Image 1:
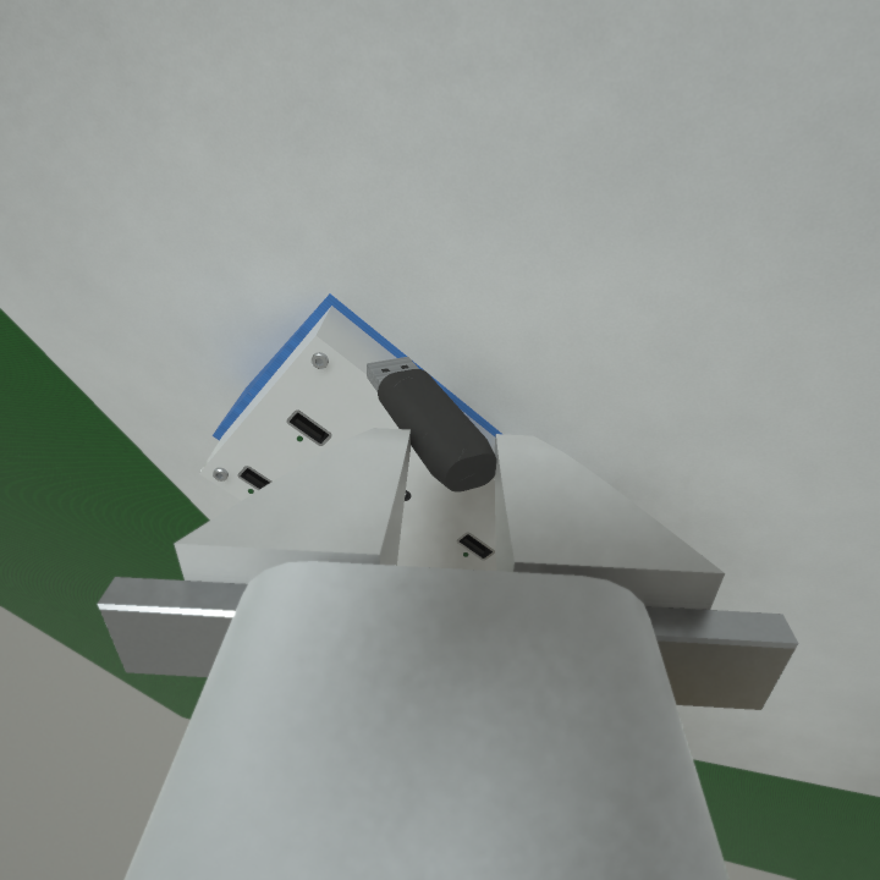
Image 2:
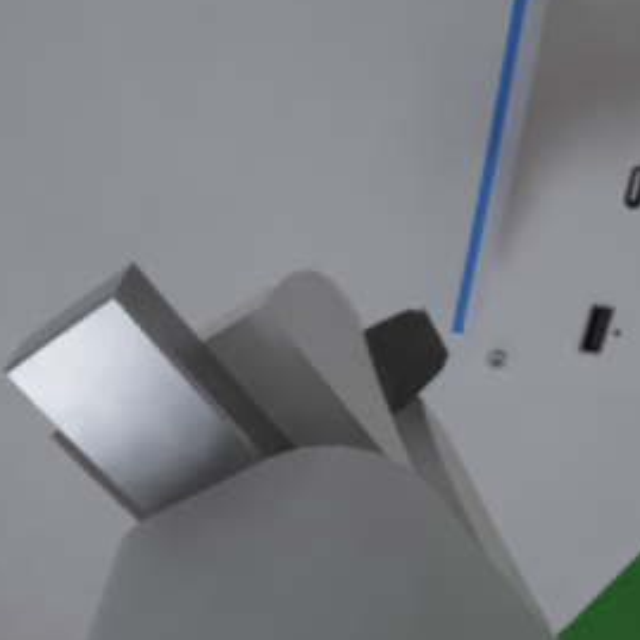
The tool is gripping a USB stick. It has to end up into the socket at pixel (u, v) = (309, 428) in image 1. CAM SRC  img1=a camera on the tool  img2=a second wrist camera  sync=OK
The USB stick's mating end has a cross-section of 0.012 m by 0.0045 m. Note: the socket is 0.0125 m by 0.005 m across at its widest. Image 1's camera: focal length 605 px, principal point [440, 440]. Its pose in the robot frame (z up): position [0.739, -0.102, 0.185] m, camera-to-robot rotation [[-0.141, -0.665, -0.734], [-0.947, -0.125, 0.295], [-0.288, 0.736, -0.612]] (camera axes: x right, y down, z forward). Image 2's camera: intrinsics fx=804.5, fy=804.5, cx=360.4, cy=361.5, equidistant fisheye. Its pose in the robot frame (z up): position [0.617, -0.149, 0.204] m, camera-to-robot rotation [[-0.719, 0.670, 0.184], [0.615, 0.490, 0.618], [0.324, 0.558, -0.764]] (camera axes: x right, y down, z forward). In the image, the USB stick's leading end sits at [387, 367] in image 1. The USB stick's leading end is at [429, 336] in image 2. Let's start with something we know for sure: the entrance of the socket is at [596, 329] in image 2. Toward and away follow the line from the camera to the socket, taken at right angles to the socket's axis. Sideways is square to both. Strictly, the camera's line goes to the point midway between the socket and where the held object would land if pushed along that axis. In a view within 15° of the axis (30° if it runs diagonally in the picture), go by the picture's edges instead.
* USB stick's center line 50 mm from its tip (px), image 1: [471, 471]
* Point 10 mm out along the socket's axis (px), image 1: [301, 446]
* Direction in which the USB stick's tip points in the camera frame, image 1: [-0.41, -0.52, 0.75]
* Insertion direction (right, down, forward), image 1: [0.05, -0.55, 0.83]
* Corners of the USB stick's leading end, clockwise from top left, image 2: [406, 316], [424, 306], [451, 356], [433, 365]
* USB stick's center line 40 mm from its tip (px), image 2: [379, 370]
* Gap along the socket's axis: 0.015 m
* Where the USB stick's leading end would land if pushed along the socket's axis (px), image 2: [427, 302]
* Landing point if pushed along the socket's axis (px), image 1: [393, 344]

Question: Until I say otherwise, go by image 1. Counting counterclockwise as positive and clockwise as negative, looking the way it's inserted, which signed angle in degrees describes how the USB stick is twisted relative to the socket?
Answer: 40°

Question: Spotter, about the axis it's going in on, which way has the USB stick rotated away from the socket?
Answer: Counterclockwise

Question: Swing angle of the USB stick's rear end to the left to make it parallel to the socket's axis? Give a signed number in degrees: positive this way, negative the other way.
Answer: 25

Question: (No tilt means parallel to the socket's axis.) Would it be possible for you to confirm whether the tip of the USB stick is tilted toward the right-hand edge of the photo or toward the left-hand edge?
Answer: It is tilted toward the left-hand edge.

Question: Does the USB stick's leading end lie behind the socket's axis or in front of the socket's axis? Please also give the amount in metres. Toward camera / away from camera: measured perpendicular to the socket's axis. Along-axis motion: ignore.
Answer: In front, 0.038 m

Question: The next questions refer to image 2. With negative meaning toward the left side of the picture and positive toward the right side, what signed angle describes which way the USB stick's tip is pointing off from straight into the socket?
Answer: +7°

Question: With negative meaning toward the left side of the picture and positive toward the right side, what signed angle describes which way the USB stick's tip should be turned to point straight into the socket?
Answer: -7°

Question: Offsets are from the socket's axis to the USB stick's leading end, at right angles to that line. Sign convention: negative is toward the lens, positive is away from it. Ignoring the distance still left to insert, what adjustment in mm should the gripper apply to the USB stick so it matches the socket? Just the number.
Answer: 17

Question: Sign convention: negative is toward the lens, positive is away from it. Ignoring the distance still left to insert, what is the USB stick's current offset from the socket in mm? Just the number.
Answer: -17
